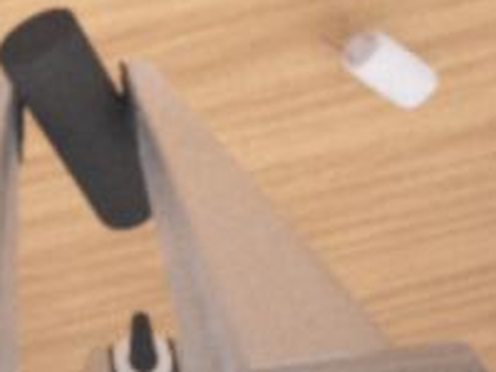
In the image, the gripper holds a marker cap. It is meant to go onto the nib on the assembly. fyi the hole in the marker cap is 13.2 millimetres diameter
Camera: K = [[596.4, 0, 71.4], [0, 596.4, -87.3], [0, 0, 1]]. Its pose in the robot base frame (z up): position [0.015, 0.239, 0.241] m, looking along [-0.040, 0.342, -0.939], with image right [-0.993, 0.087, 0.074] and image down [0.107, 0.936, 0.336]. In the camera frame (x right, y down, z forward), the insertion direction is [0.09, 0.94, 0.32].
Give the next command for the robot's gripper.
Tilt the marker cap's back end 22° right and 2° away from the camera, pivoting on its leading end. Shift the marker cap 5.4 mm towards the camera. Then guide it straight on.
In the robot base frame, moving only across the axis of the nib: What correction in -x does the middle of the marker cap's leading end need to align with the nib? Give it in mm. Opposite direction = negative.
-0.7
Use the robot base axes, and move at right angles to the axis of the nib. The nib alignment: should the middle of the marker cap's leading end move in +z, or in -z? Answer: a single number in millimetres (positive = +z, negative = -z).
5.4
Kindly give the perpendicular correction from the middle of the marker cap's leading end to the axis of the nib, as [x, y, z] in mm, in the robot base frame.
[0.7, -0.1, 5.4]
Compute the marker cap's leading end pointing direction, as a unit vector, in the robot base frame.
[-0.37, 0.93, 0.03]
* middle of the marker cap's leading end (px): [132, 195]
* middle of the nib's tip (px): [140, 320]
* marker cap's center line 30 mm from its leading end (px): [59, 76]
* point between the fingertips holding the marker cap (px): [71, 82]
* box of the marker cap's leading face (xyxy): [96, 162, 169, 232]
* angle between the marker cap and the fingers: 90°
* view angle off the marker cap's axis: 48°
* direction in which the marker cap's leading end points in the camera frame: [0.45, 0.84, 0.31]
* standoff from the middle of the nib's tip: 25.5 mm
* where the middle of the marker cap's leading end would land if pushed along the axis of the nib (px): [139, 294]
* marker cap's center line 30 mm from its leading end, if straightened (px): [122, 58]
